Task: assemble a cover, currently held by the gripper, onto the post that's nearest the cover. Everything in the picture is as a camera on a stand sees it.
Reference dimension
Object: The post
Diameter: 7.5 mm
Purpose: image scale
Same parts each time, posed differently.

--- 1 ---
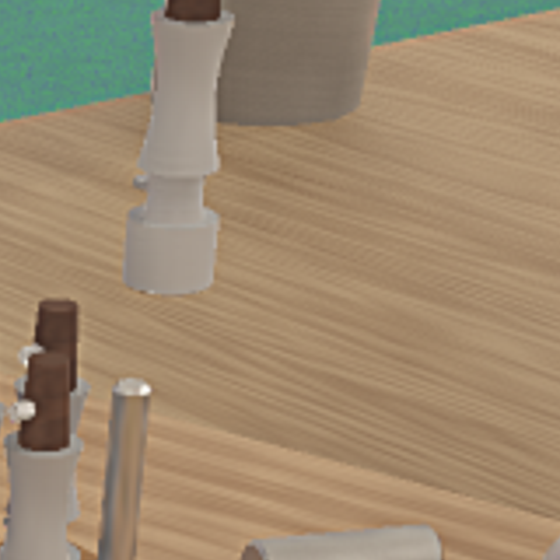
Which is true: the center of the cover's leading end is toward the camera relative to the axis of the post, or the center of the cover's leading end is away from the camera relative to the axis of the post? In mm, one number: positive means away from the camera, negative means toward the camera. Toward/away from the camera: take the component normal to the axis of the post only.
2.8

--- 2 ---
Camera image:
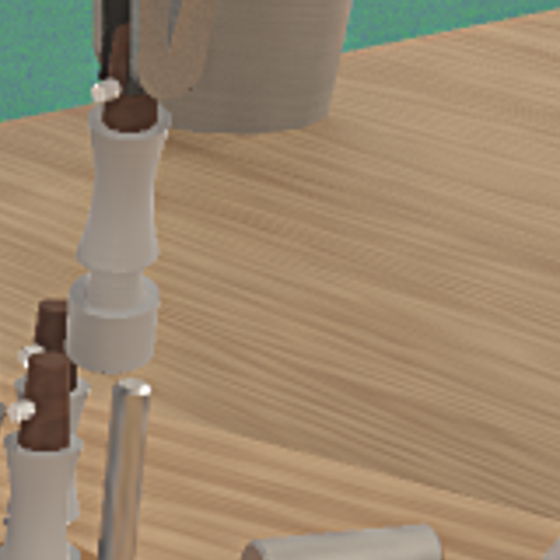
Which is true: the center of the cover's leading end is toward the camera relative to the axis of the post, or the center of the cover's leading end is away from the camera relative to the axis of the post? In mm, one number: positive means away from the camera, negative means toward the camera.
2.4
